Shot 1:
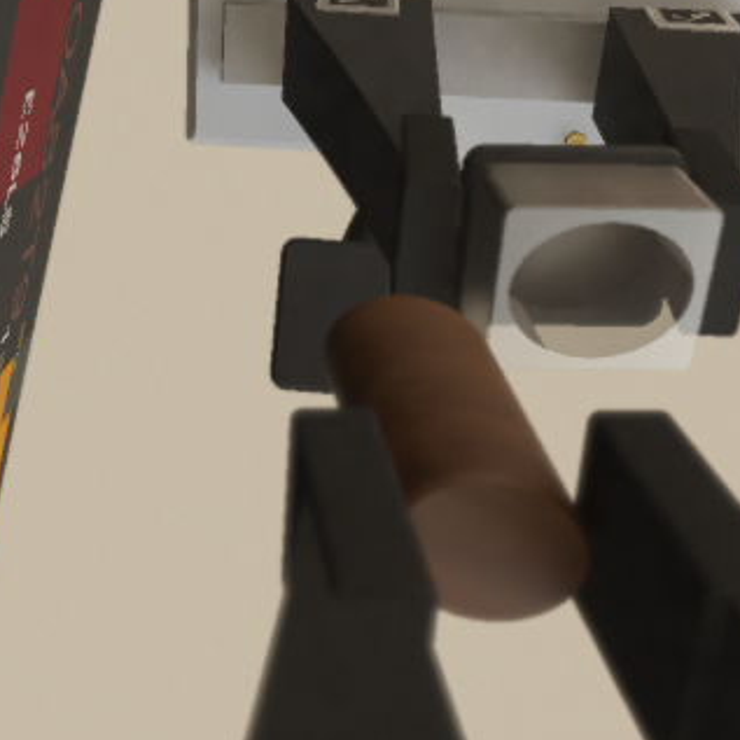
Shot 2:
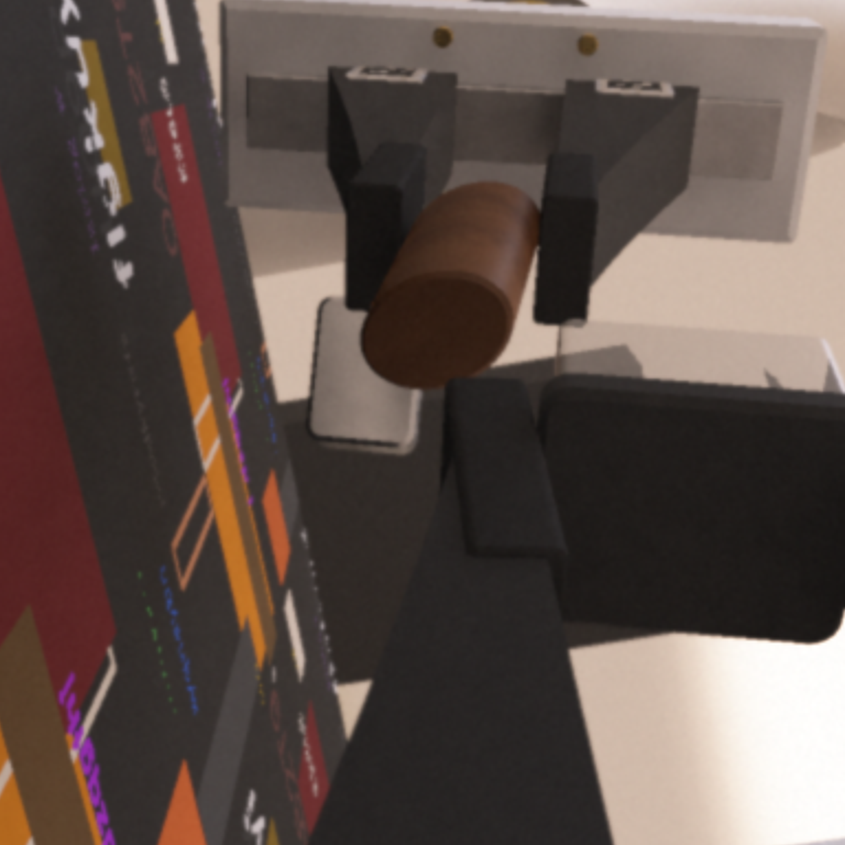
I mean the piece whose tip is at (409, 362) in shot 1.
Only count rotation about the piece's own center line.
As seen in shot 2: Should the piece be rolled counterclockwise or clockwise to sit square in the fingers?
clockwise
